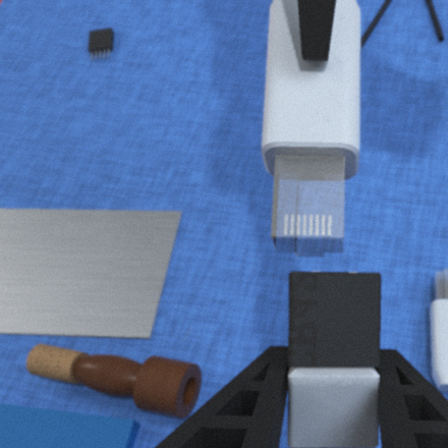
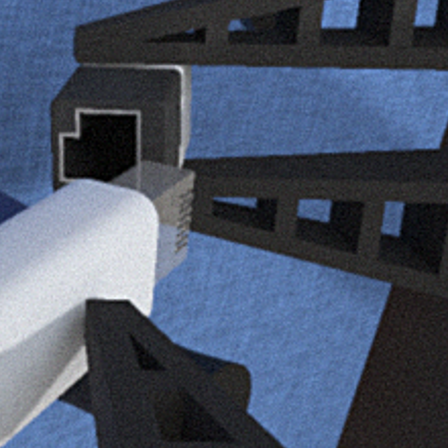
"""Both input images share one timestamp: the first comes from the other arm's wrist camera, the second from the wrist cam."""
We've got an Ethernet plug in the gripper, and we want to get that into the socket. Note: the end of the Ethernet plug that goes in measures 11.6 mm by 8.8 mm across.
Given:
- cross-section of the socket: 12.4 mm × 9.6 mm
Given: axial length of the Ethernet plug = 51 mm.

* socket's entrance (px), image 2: [108, 159]
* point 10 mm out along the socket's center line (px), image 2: [94, 187]
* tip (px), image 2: [166, 208]
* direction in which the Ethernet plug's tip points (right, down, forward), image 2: [0.55, -0.33, 0.77]
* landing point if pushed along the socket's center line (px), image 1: [308, 271]
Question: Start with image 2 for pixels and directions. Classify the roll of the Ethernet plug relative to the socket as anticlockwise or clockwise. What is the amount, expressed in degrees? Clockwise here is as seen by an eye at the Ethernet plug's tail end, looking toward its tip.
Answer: clockwise, 4°
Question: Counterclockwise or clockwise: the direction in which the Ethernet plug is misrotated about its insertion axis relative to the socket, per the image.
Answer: clockwise
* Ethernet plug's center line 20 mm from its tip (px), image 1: [312, 139]
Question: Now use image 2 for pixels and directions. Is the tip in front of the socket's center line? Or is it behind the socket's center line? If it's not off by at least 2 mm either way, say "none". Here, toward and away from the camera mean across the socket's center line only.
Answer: none
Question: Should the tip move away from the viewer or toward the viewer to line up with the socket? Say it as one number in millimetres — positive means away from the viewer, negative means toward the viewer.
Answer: -1.5
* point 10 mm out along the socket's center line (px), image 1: [334, 216]
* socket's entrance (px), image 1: [333, 272]
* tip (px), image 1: [308, 245]
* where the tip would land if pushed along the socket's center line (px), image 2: [170, 196]
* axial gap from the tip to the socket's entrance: 4.2 mm
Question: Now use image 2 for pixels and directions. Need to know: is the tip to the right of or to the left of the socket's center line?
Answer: right
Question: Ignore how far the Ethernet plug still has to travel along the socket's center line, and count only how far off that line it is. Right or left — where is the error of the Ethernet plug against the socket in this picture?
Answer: Right
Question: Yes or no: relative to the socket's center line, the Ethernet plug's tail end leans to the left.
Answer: yes
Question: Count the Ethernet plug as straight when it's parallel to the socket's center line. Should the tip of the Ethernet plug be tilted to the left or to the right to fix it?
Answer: The tip should be tilted to the left.
